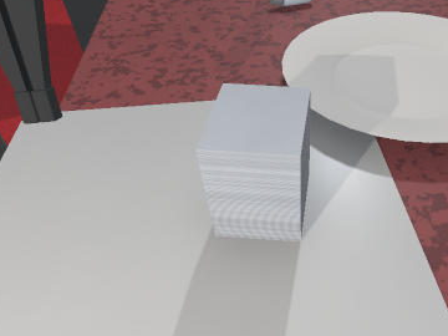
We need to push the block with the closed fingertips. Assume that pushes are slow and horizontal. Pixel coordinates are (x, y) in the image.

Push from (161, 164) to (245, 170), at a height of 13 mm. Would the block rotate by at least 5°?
Yes

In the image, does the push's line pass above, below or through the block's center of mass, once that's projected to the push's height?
Above it

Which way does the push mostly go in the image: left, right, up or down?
right
